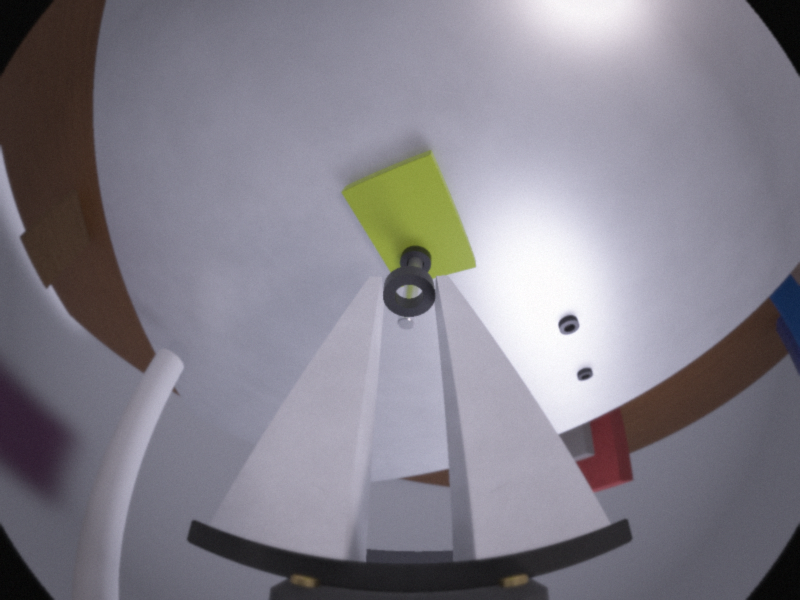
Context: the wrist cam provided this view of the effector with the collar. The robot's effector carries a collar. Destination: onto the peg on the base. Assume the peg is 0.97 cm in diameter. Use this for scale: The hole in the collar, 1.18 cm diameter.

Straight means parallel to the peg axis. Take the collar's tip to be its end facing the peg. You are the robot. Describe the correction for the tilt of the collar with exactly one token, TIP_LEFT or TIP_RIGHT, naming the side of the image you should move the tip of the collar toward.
TIP_RIGHT
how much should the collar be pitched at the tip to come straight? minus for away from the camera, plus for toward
+9°
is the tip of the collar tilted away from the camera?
yes
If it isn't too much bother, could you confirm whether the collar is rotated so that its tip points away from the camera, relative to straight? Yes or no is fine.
Yes
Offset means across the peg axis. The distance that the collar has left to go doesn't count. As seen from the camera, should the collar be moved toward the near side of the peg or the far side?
far
